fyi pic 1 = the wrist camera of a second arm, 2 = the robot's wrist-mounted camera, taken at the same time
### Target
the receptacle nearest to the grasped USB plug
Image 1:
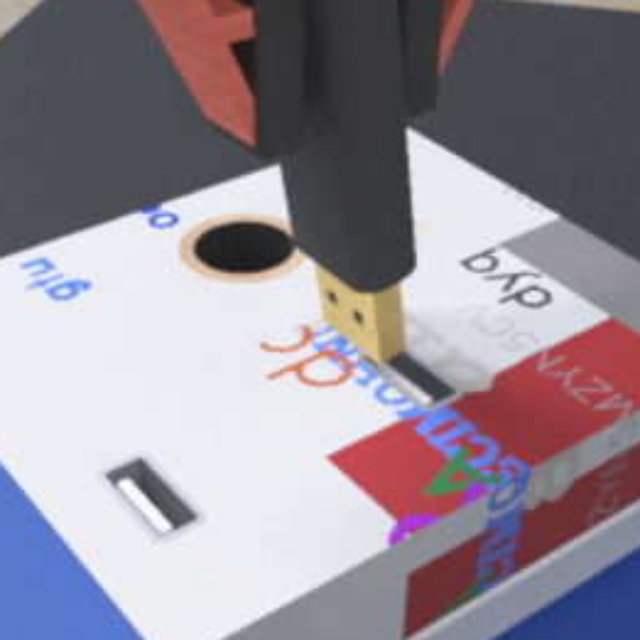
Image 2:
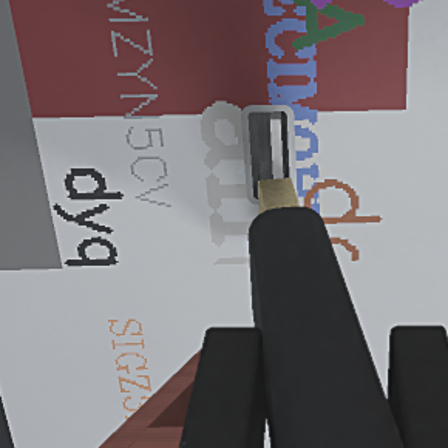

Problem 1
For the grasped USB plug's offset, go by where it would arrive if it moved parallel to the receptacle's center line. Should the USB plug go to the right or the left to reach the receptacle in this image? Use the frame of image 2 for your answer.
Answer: The left
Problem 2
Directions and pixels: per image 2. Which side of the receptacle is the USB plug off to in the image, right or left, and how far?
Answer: Right, 1.8 mm
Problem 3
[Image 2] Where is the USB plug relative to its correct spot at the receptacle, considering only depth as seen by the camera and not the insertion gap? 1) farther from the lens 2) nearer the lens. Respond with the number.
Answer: 1
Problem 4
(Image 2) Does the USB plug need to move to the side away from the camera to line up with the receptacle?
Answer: No
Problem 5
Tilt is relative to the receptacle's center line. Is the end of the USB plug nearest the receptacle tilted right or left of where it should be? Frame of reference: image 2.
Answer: left
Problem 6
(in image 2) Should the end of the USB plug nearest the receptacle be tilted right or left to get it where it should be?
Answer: right
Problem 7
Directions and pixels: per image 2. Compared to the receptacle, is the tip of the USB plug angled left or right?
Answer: Left.
